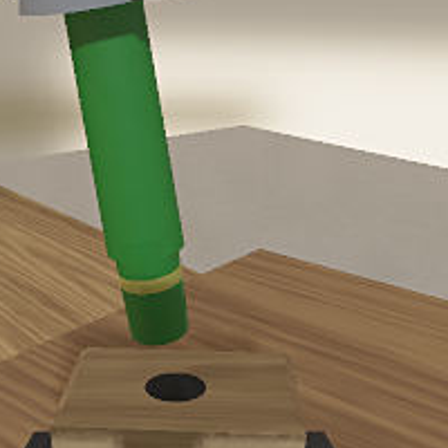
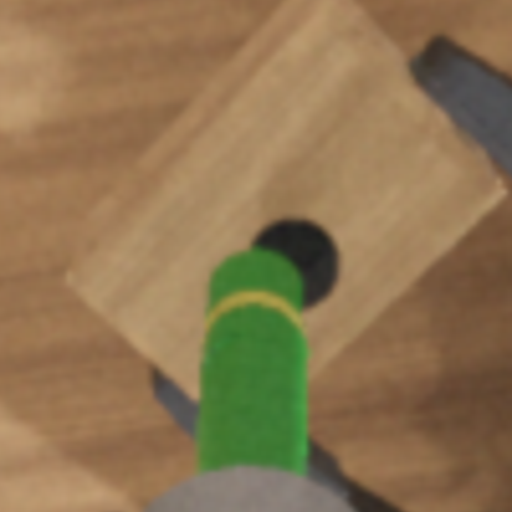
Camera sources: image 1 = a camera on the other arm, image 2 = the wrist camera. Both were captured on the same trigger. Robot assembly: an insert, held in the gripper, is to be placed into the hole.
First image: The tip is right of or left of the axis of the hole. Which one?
left
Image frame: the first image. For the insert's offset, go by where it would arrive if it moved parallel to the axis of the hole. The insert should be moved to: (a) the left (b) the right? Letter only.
b
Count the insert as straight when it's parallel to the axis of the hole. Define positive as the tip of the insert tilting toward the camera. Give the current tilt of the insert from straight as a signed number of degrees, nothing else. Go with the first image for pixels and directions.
-6
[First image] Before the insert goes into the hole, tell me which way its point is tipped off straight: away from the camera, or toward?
Away
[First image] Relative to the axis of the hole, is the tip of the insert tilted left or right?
right
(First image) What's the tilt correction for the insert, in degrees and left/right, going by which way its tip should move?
8° left
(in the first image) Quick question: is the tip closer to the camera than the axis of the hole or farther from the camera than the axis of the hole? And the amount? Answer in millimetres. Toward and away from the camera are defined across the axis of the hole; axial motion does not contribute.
farther, 4 mm
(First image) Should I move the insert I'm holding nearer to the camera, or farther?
I should move it nearer.
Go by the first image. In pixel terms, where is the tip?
[160, 330]
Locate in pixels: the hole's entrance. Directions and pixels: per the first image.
[175, 386]
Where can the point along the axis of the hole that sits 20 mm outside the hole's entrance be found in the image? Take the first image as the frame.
[175, 288]
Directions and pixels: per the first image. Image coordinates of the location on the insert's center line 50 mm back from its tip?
[105, 22]
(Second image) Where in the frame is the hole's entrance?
[293, 265]
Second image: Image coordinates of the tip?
[254, 290]
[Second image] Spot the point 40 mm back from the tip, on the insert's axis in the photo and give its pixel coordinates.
[251, 487]
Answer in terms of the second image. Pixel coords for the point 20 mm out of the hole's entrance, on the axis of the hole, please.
[297, 320]
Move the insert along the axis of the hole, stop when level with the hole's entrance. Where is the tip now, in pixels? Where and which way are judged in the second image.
[254, 264]
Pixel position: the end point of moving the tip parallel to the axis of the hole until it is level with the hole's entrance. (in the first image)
[160, 377]
